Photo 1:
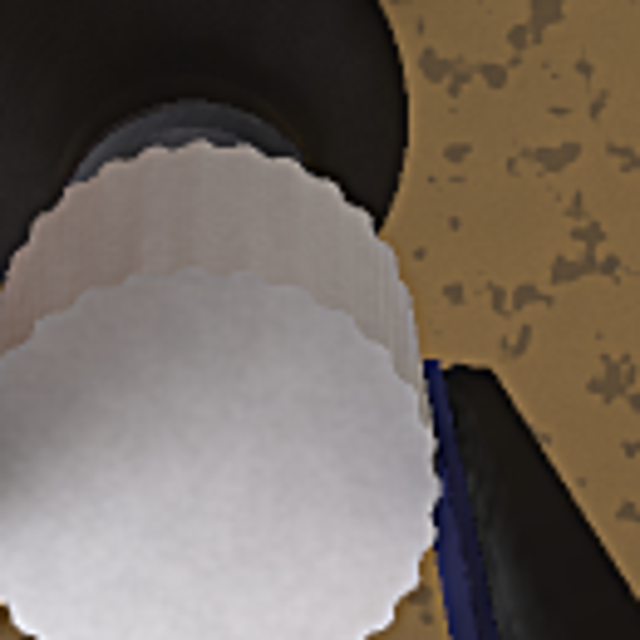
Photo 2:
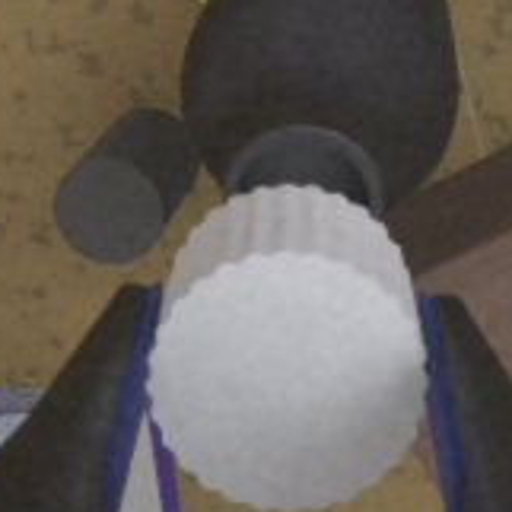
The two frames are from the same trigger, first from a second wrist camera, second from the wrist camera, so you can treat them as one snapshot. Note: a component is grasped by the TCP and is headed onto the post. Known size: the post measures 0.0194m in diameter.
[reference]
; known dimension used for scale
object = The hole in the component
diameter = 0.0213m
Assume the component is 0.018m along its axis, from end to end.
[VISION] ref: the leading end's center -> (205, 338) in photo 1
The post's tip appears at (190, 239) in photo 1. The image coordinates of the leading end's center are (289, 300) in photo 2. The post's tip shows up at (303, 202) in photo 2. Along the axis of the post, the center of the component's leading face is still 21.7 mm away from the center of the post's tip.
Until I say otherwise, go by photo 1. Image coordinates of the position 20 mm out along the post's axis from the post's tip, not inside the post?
(203, 335)

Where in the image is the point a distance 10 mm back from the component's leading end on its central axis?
(201, 418)

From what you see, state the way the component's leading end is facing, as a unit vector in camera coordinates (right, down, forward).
[0.02, -0.22, 0.97]

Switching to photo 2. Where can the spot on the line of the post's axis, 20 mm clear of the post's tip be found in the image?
(290, 289)

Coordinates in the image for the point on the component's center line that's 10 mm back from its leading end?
(288, 344)

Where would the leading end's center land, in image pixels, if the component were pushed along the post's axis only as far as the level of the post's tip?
(303, 205)

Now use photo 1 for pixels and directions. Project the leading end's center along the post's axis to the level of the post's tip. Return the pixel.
(190, 234)

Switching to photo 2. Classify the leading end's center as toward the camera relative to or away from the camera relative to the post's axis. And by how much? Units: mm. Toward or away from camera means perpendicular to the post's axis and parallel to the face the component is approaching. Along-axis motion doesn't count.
0 mm

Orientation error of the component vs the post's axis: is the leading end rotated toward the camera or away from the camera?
Away

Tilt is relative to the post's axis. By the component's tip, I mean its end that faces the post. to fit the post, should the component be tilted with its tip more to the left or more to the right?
right

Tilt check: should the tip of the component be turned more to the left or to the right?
right
